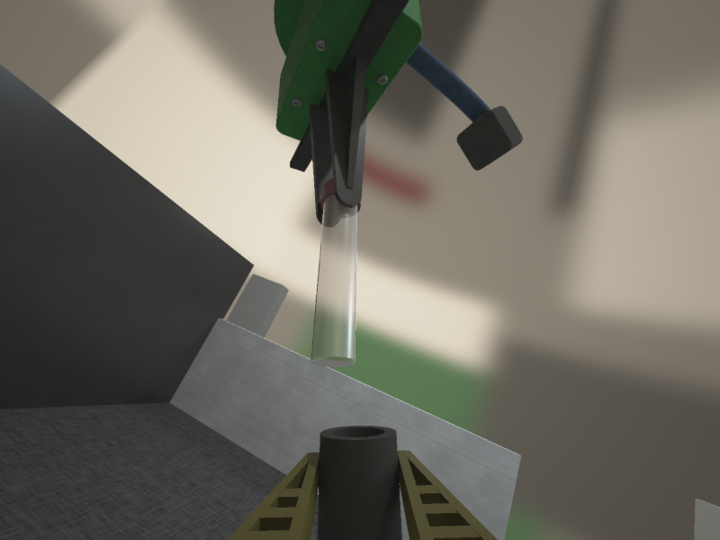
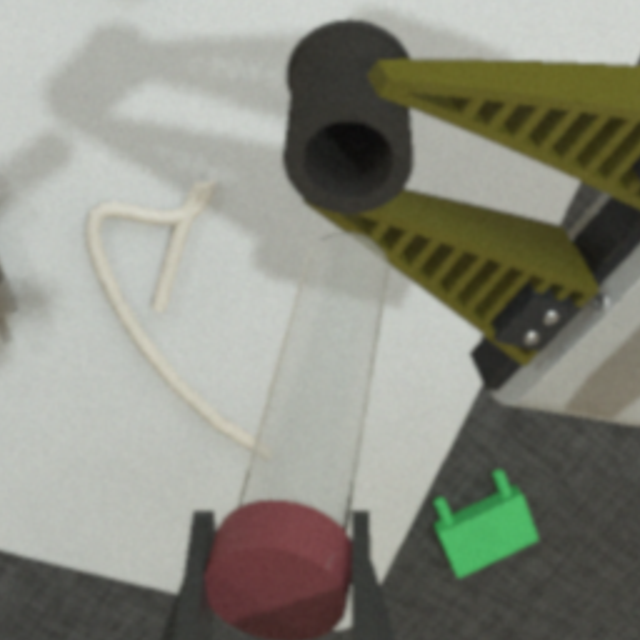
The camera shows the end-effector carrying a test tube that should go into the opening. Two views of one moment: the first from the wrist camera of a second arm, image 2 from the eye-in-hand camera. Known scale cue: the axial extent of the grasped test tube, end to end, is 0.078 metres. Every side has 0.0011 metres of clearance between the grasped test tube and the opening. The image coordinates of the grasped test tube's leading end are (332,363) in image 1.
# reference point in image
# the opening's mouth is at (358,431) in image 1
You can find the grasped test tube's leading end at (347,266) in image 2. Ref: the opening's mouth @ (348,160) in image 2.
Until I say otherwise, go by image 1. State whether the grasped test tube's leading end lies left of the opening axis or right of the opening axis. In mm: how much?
left, 8.6 mm

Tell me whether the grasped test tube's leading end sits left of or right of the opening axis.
left

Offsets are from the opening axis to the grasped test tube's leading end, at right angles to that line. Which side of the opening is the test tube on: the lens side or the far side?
the lens side

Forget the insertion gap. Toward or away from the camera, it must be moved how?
Away from the camera

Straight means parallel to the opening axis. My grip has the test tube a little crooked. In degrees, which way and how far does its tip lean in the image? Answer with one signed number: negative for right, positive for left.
2°

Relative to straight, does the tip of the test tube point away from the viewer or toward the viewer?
toward

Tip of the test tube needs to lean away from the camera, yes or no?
Yes
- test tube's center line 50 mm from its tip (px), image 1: (338,241)
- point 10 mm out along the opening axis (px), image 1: (357,398)
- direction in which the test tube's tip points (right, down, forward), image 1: [-0.01, 0.88, -0.47]
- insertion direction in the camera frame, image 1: [0.02, 0.94, -0.35]
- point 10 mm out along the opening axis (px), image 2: (347,187)
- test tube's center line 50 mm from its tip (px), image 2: (307,449)
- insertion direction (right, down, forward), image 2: [0.04, -0.78, 0.62]
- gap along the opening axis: 21.4 mm
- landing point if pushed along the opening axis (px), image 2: (348,201)
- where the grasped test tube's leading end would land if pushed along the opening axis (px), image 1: (331,435)
